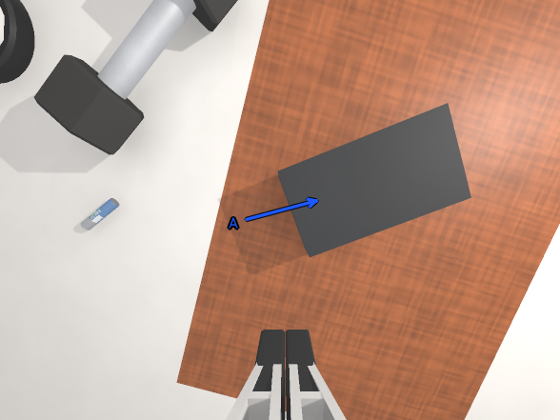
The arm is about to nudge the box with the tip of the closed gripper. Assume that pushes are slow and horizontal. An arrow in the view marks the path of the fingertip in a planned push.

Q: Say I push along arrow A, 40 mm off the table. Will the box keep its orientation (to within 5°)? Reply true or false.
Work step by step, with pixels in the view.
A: The push goes from (246, 219) to (316, 200).
In the view, it goes mostly right.
The center of mass is at (365, 186). Projected to the push's height, it's at (371, 185).
The push's line passes through the center of mass.
Pushing right, through the center of mass, slides it with almost no turn.
Answer: true
